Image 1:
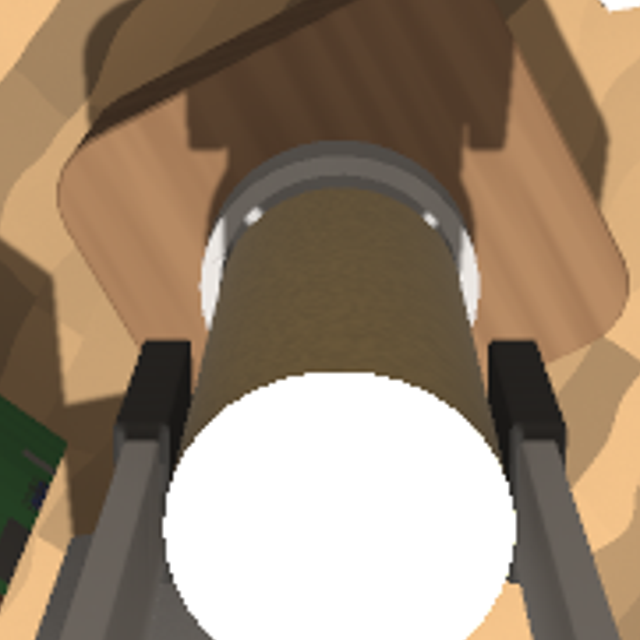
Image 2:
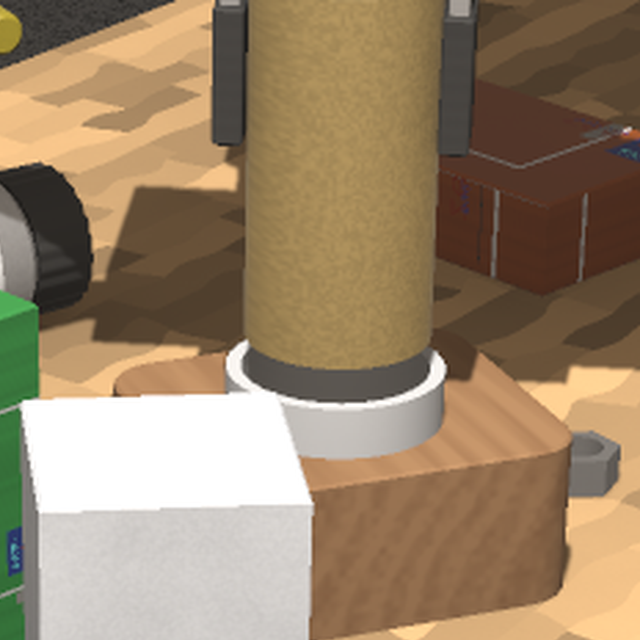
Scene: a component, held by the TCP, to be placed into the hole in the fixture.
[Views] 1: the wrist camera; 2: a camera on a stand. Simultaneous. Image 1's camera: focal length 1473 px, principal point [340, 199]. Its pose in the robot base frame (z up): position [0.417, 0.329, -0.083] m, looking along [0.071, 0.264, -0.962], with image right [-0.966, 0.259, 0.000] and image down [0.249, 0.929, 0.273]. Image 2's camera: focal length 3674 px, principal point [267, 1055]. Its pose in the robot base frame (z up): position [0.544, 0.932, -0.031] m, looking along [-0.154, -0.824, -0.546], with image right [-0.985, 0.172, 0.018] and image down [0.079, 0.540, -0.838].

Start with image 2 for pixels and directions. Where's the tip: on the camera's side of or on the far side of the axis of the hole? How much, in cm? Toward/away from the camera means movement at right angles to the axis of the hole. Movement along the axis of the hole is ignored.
far side, 0.02 cm

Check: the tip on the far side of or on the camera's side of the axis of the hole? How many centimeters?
far side, 0.02 cm

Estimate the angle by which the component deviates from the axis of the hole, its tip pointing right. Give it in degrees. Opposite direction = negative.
0
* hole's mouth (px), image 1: [339, 290]
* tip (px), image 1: [340, 303]
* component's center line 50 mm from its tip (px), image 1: [339, 491]
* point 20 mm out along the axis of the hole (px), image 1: [339, 348]
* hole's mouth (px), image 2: [335, 365]
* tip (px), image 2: [337, 333]
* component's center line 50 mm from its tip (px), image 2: [346, 22]
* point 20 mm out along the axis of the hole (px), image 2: [339, 246]
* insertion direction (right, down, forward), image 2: [-0.02, 0.84, 0.55]
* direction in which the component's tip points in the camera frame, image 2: [-0.02, 0.84, 0.55]
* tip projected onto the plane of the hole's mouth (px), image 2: [336, 365]
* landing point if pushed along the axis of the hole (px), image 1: [340, 289]

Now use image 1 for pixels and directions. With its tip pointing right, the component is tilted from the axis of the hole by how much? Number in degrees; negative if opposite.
0

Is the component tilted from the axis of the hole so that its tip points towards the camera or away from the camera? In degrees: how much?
0°
